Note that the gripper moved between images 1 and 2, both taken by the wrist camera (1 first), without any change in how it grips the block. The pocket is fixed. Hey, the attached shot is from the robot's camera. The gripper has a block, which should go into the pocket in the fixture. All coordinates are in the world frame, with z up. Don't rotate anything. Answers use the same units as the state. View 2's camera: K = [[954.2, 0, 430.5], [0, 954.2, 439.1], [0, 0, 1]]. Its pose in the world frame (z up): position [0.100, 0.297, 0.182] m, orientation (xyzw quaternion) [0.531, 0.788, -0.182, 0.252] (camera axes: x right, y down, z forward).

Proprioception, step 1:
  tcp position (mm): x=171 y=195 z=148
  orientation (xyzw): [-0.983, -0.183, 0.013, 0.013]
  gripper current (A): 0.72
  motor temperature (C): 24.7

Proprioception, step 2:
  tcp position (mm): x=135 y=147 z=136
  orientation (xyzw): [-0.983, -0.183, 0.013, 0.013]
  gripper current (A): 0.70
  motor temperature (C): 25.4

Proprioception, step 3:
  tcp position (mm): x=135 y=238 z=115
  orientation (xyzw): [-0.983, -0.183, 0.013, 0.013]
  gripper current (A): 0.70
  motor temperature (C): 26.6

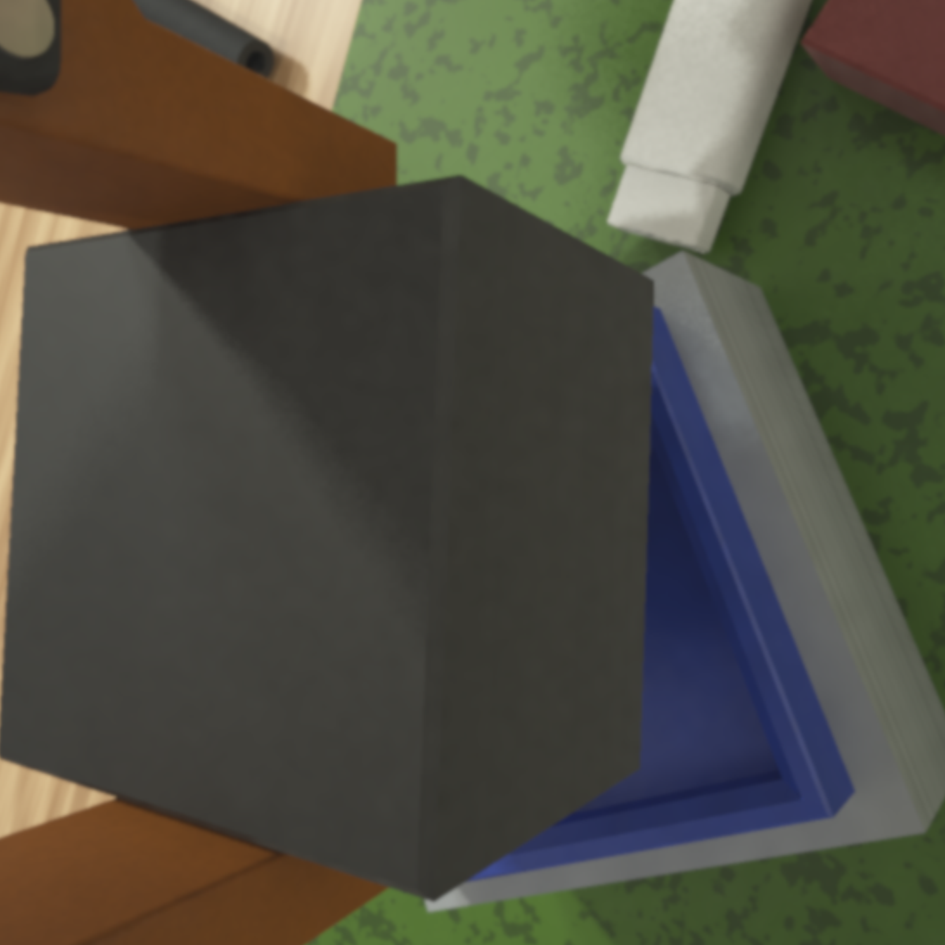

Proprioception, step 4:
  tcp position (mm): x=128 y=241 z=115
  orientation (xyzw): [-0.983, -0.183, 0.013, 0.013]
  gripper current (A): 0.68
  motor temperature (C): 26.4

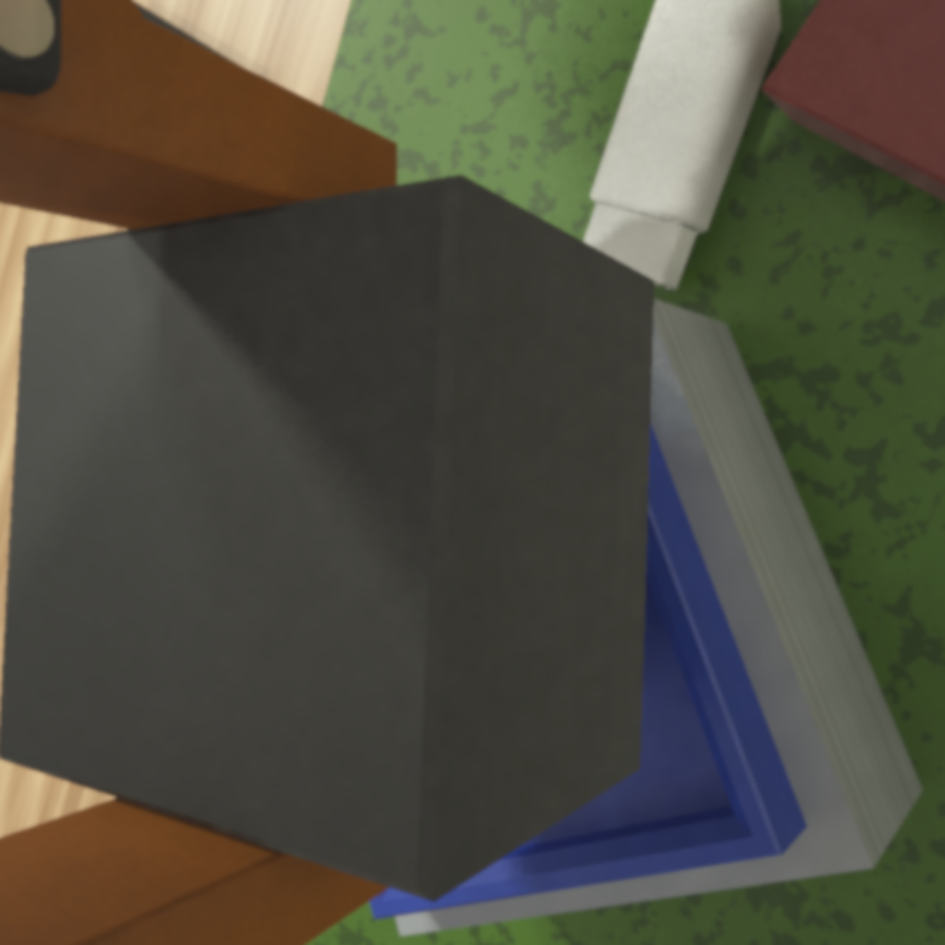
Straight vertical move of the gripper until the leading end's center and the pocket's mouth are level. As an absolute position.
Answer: x=128 y=241 z=102
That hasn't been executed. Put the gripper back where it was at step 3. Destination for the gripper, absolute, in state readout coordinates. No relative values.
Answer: x=135 y=238 z=115
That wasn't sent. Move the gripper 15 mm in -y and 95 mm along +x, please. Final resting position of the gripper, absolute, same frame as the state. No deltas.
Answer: x=223 y=226 z=115
